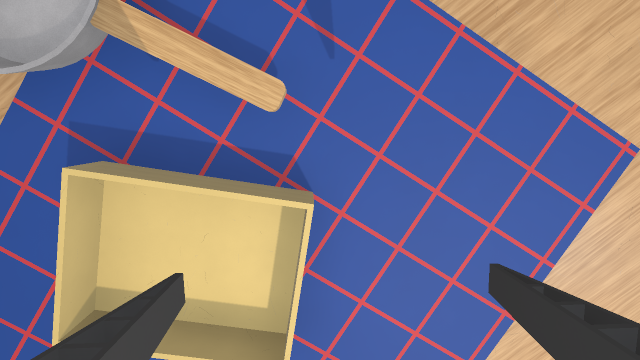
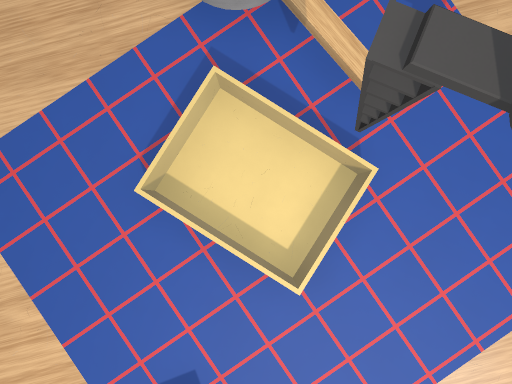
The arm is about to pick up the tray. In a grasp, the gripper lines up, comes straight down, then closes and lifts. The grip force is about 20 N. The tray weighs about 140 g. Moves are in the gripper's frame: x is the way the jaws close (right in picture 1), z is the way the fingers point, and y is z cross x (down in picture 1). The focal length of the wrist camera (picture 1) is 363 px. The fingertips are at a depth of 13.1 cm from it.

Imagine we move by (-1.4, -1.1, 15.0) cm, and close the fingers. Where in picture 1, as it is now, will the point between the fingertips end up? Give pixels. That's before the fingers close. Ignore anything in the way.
(303, 186)

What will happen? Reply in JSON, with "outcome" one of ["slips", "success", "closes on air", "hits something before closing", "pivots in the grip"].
{"outcome": "hits something before closing"}

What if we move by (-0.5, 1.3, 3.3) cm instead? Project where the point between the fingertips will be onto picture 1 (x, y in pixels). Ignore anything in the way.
(322, 279)

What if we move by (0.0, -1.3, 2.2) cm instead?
(333, 230)

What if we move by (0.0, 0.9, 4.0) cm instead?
(331, 266)

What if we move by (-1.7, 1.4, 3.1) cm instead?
(295, 284)

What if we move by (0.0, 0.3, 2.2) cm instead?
(334, 268)

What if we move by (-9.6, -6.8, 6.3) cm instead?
(133, 105)

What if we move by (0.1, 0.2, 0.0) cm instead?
(341, 288)

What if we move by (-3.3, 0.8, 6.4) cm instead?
(267, 249)
